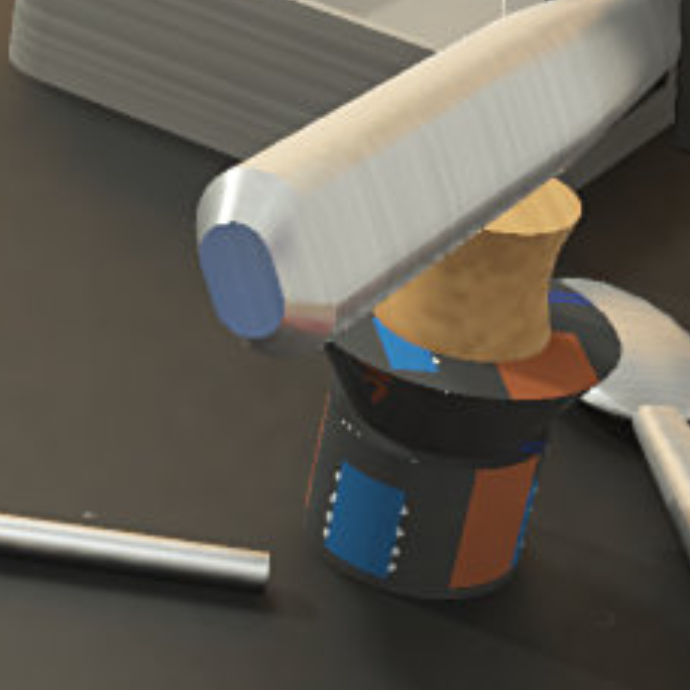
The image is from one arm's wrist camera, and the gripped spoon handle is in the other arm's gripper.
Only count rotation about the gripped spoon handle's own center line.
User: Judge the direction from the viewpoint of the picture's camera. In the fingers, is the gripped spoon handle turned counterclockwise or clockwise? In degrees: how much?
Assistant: counterclockwise, 20°
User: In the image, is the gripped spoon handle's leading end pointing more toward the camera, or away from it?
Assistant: toward
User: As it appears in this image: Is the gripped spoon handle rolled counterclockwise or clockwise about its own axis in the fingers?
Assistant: counterclockwise
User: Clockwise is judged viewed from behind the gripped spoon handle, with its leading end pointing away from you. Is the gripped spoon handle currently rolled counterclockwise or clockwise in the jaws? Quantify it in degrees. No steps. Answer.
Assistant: clockwise, 20°
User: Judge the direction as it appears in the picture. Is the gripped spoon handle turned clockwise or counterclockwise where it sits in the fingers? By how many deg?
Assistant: counterclockwise, 20°
